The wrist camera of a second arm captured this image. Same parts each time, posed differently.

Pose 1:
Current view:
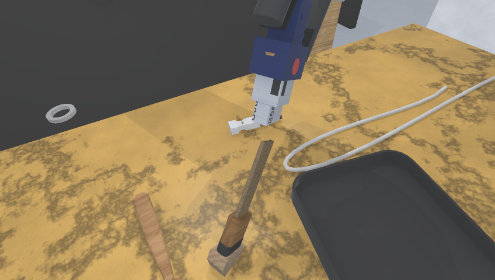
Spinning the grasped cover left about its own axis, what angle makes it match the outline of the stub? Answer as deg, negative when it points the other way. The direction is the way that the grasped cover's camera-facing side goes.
3.9
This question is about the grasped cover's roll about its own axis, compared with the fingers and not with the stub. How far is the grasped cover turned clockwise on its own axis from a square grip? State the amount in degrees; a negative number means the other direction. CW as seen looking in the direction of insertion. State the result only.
-6.6
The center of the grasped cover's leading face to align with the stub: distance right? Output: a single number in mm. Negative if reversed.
5.7
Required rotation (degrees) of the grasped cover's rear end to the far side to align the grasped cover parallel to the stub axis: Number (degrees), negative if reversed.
5.8
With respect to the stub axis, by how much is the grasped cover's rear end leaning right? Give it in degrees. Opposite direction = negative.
-6.3
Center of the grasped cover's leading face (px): (266, 120)

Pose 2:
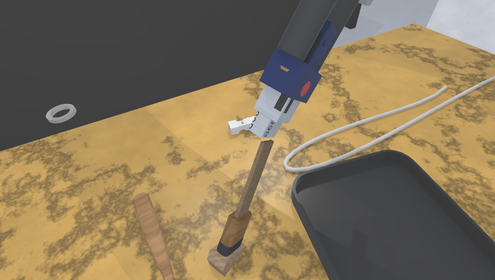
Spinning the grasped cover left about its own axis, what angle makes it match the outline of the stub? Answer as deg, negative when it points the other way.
0.0
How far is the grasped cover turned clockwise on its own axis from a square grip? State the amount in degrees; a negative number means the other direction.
0.0
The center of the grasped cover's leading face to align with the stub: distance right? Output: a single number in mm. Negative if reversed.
5.4
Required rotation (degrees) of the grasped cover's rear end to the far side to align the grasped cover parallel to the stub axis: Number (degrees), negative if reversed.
0.0
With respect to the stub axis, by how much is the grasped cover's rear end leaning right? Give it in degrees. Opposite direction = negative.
8.7
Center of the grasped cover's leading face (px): (261, 133)

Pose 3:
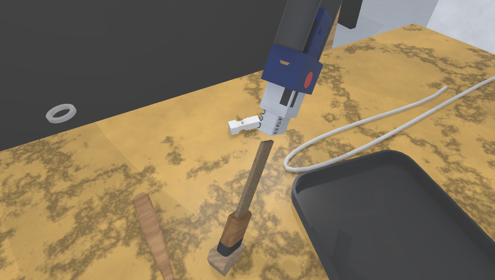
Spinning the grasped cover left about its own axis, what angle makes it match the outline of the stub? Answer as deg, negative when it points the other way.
0.0
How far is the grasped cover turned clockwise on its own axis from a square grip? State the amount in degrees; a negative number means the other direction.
0.0
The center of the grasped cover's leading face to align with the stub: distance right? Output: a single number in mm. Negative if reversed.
0.0
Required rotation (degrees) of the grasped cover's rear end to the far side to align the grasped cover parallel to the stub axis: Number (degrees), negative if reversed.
0.0
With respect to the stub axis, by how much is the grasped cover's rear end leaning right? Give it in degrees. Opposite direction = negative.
0.0
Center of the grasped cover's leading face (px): (271, 131)

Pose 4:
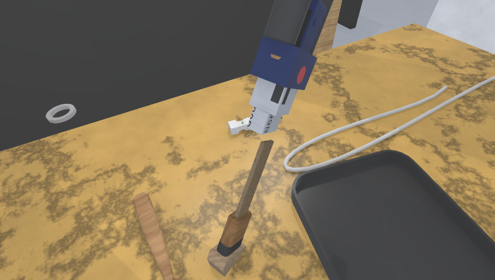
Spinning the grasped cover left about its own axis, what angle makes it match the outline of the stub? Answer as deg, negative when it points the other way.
2.2
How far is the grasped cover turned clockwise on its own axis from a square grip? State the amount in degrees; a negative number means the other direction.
0.0
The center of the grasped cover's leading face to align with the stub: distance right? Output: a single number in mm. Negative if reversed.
5.9
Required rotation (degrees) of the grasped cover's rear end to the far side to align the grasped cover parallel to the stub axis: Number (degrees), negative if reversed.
2.1
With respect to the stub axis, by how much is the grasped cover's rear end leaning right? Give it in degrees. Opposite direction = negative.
0.4
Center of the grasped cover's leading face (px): (262, 129)

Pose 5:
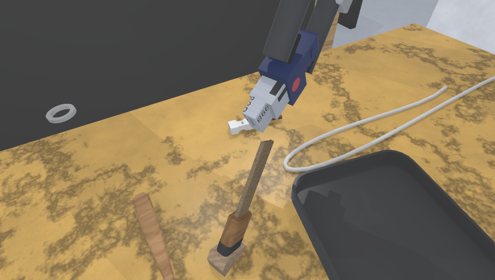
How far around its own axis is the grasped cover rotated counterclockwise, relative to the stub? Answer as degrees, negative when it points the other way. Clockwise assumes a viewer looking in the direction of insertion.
0.0
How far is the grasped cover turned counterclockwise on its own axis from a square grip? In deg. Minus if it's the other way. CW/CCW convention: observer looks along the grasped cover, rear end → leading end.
-0.5
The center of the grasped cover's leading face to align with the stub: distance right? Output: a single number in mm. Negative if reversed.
13.3
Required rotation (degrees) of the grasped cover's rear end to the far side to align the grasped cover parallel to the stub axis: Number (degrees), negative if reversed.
-26.6
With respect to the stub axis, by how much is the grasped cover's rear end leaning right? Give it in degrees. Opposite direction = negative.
13.5
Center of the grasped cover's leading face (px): (252, 123)

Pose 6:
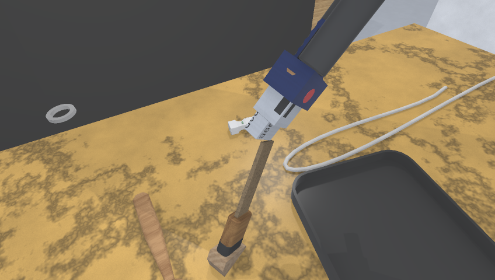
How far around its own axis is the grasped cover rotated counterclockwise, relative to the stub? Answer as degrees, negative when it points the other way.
-1.7
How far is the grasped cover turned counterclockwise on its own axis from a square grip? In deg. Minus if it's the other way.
-30.1
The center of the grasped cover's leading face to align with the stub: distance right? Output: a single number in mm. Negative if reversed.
7.5
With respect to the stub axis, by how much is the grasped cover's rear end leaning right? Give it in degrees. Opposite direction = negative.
17.2
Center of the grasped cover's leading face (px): (257, 134)

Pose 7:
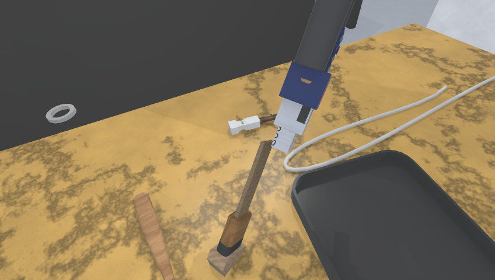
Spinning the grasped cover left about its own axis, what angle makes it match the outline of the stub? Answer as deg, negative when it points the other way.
13.3
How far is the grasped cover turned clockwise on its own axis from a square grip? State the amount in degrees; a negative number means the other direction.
0.0
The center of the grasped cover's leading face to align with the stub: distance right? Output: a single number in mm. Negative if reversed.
-9.9
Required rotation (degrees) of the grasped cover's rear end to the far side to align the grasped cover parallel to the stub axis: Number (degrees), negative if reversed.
-2.2
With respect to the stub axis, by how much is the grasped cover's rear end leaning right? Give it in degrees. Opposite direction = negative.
1.1
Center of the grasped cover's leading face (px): (281, 147)

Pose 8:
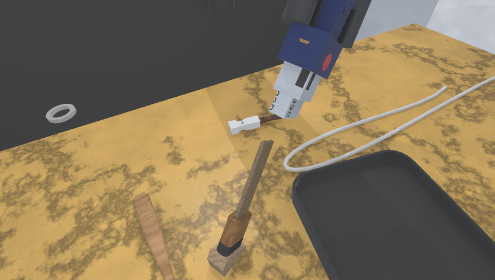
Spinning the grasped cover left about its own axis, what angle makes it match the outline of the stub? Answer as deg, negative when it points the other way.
-0.4
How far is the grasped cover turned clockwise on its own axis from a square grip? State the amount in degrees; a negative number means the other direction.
-29.1
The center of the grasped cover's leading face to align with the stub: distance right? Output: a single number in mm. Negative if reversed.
-3.4
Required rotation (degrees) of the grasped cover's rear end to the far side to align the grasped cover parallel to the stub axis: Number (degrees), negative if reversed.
1.1
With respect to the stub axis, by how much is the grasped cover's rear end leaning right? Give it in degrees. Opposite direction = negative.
3.8
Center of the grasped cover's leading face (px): (283, 115)
